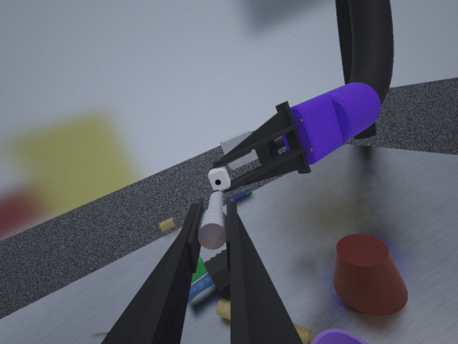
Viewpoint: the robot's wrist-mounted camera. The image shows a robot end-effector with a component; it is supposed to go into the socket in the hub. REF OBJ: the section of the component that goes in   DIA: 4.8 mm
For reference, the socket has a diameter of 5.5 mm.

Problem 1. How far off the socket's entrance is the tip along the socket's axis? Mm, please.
Unclear from nearly end-on: about 23 to 42 mm. A side view would settle it.
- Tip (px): (216, 192)
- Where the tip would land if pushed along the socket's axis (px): (218, 183)
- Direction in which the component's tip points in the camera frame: [-0.01, -0.21, 0.98]
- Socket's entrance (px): (217, 182)
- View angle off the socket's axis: 14°
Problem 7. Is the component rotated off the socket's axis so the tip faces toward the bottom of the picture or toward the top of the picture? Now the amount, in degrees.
Up, 1°
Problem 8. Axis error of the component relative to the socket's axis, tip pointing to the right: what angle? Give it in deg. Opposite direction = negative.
-2
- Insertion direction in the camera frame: [0.02, -0.19, 0.98]
